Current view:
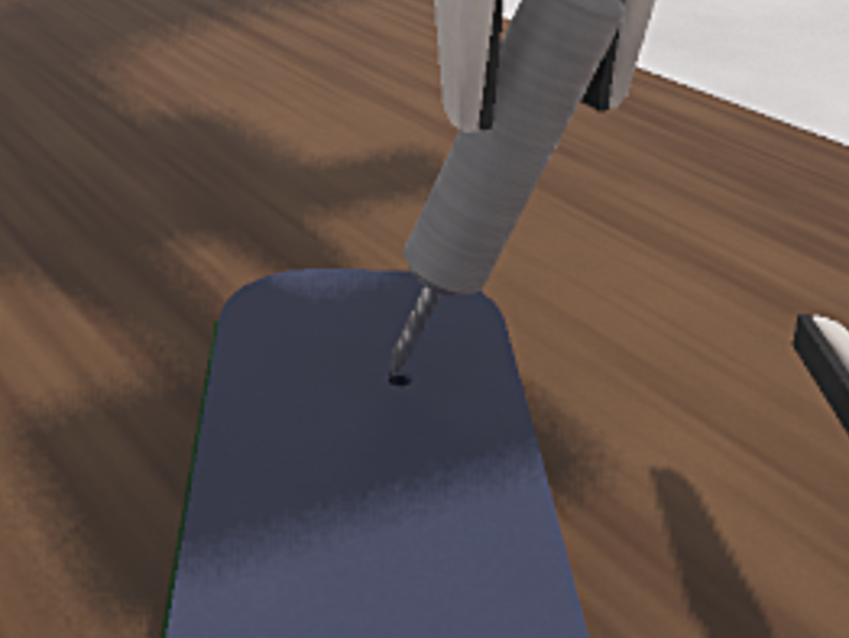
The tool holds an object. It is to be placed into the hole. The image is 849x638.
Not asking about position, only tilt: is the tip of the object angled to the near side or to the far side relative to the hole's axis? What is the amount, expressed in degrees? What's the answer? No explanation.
far side, 1 deg

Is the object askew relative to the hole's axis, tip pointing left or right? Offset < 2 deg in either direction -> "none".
left
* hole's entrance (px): (399, 378)
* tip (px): (390, 376)
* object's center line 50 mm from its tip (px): (558, 35)
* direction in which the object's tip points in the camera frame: [-0.35, 0.82, 0.46]
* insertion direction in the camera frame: [-0.02, 0.89, 0.45]
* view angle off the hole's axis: 56 deg
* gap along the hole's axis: 1.3 mm
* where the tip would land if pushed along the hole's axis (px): (389, 384)
